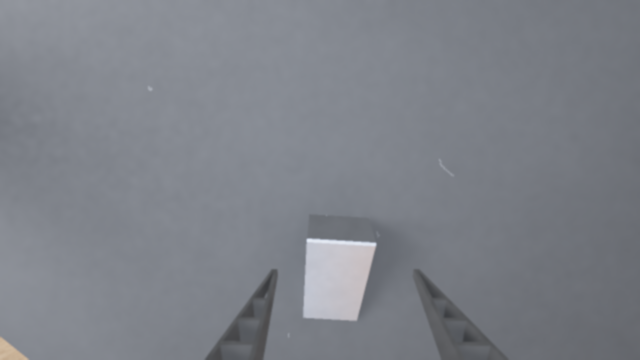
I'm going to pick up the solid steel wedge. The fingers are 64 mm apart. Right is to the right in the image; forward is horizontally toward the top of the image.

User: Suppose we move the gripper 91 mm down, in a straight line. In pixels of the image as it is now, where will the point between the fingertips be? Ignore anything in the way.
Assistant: (337, 197)

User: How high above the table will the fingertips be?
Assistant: -12 mm

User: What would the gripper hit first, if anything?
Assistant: The table

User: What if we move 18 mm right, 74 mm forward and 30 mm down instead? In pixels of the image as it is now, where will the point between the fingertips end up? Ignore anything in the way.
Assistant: (383, 104)

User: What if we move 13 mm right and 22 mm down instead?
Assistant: (366, 247)

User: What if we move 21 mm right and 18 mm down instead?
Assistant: (382, 252)
